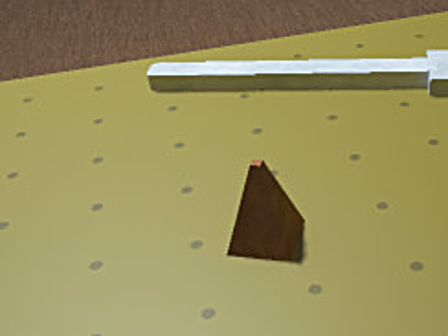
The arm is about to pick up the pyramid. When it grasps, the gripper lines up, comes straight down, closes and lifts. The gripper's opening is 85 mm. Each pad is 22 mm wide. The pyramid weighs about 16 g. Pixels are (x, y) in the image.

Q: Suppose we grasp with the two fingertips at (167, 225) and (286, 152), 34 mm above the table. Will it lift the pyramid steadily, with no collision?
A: No.
